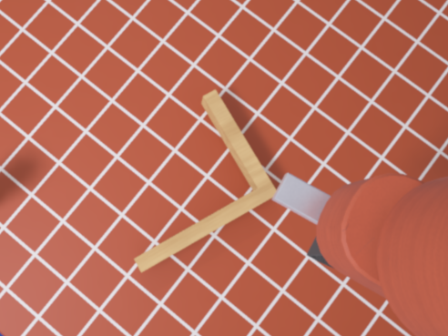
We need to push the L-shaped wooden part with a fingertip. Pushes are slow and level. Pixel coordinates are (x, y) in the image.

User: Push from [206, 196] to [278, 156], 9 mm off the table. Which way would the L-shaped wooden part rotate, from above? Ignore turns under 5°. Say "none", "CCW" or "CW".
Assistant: none
